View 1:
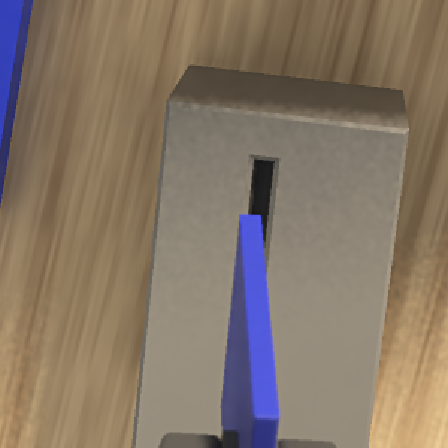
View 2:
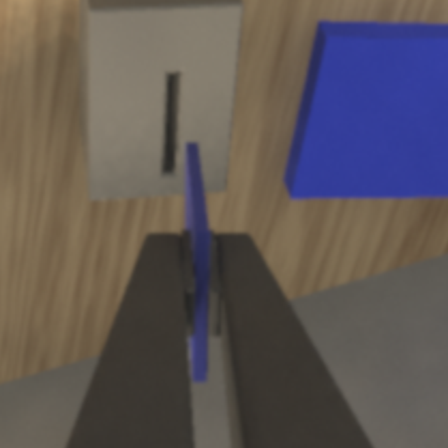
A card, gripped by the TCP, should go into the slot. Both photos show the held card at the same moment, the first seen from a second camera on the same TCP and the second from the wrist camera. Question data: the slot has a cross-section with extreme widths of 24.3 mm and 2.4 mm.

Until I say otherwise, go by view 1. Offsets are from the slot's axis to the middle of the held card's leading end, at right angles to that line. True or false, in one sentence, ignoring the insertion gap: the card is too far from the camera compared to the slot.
False, it is not too far from the camera.
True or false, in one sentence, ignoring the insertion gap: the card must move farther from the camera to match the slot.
True, it must move farther from the camera.
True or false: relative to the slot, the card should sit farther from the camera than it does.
True
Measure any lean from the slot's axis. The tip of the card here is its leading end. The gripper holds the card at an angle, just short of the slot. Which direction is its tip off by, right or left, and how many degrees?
Left, 9.5 degrees
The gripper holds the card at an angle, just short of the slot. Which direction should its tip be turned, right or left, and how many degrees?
Right, 9.5 degrees
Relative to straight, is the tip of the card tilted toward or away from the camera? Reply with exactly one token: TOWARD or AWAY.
TOWARD
